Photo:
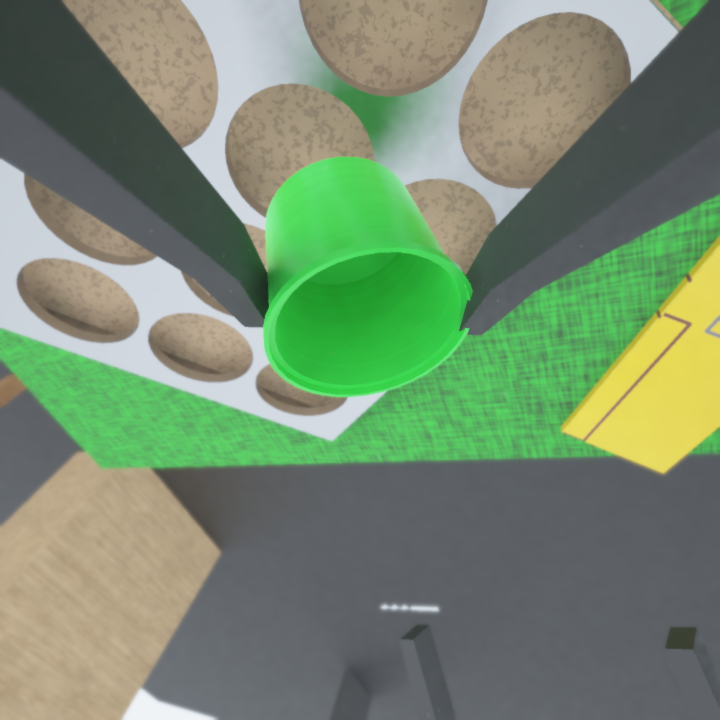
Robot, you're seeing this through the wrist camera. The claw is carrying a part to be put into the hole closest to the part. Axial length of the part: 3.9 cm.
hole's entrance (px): (300,165)
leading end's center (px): (340,228)
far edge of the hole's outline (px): (292,228)
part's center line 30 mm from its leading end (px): (363,306)
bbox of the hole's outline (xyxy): [225, 83, 374, 230]
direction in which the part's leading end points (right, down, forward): [-0.21, -0.78, 0.59]
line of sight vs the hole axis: 27°
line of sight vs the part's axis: 37°
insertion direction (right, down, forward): [0.03, -0.76, 0.65]
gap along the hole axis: 34.6 mm
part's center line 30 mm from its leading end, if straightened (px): (333,302)
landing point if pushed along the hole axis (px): (346,166)
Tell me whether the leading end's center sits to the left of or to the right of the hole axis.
right
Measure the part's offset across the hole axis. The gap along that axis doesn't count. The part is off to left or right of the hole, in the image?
Right
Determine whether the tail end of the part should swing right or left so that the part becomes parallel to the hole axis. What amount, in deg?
left, 14°
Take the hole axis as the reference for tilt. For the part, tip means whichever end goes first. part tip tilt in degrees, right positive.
-14
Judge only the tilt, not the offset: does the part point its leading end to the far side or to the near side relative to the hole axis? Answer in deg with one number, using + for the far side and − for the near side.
0
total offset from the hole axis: 14.8 mm
